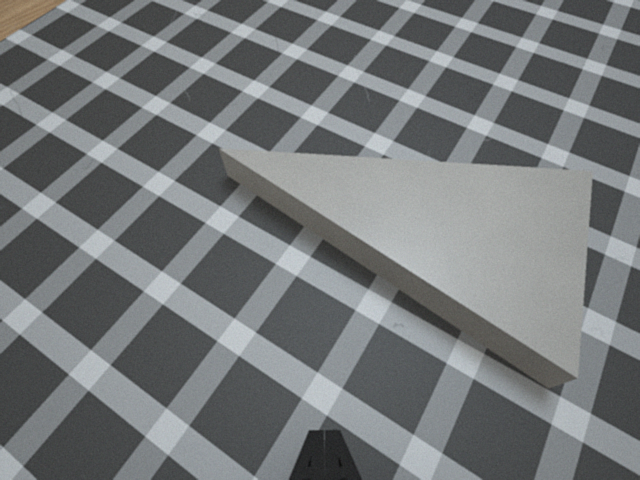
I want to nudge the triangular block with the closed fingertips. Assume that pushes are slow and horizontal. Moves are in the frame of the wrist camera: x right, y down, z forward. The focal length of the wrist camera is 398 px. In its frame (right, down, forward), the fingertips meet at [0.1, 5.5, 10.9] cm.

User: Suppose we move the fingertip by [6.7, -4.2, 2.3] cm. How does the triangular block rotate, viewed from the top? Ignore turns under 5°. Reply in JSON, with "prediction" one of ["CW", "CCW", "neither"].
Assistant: {"prediction": "CCW"}

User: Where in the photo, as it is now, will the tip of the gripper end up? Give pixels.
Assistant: [526, 277]

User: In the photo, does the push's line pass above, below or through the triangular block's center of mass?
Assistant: Below it

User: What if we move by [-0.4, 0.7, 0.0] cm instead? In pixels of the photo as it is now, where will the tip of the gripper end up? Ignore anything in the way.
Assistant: [311, 466]

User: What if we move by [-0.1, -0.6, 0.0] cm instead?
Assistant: [322, 417]
